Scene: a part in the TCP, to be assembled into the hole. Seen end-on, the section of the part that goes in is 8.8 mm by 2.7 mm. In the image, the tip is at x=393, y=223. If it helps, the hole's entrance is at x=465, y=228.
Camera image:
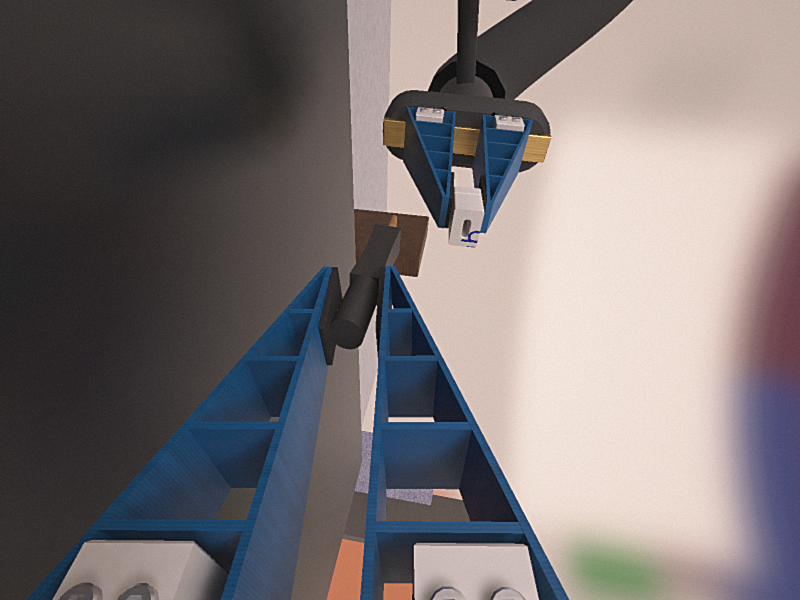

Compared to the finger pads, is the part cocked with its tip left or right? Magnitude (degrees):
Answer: right, 10 degrees
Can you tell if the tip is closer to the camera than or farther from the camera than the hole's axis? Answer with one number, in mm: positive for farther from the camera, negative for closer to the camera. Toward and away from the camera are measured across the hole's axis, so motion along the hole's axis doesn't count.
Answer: -3.3
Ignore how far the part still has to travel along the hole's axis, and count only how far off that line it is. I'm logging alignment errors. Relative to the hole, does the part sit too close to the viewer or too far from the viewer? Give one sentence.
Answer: It sits too close to the viewer.
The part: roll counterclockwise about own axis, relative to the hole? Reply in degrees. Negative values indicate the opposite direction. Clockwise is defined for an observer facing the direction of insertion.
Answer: 0
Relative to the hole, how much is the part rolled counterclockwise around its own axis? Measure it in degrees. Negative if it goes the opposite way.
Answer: 0
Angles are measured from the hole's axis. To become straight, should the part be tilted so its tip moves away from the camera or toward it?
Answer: It should be tilted so its tip moves toward the camera.
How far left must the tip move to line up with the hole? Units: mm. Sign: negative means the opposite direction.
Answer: -33.2
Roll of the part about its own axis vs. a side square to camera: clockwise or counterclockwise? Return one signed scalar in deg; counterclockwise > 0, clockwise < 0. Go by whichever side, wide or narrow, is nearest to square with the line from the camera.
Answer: 18
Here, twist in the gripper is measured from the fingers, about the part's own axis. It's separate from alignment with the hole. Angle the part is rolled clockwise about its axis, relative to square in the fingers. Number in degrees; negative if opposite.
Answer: 5
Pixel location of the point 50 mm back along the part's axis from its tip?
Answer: x=366, y=287
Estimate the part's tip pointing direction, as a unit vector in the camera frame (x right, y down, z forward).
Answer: [0.19, -0.61, 0.77]
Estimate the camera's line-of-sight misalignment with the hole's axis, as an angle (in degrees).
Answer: 31 degrees
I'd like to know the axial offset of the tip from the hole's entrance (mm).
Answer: 3.2 mm
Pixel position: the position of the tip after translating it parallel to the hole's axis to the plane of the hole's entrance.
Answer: x=394, y=219
